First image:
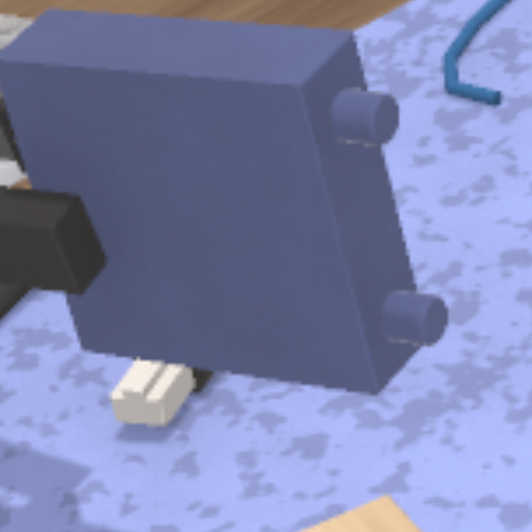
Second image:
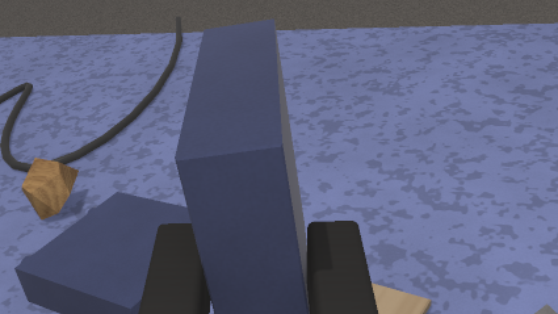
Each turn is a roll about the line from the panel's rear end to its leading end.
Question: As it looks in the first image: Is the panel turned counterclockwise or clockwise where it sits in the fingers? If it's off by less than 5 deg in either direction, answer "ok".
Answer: clockwise
